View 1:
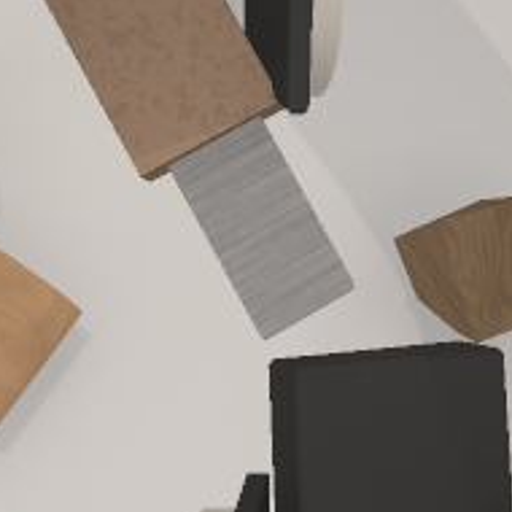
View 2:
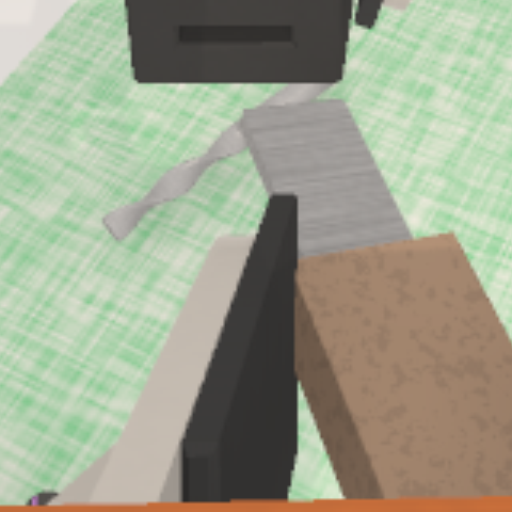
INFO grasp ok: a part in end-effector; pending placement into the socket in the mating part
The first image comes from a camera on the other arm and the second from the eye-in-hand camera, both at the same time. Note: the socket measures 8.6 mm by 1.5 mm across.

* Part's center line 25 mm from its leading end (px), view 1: (162, 46)
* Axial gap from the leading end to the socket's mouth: 3.2 mm
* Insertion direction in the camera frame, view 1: [0.06, 0.99, -0.12]
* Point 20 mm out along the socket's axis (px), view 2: (185, 219)
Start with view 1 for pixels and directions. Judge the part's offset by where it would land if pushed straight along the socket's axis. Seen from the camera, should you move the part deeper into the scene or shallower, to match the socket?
Shallower
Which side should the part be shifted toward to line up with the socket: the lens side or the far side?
the lens side
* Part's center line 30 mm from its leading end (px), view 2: (447, 450)
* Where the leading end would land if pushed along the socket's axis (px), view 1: (312, 354)
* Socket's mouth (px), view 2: (234, 36)
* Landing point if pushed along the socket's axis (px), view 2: (296, 84)
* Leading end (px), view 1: (310, 314)
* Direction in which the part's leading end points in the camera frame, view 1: [0.50, 0.86, -0.10]
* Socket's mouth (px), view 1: (384, 353)
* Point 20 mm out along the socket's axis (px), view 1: (370, 97)
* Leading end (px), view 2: (291, 109)
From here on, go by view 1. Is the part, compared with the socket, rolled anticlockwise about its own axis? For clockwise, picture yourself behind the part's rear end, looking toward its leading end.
No
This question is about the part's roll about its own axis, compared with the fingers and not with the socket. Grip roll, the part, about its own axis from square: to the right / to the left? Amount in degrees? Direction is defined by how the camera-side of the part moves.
Left, 17 deg
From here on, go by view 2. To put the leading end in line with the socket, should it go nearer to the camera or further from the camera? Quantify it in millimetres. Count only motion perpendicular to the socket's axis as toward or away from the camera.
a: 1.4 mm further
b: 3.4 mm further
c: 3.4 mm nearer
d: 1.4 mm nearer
c
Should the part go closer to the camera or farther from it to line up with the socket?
Closer
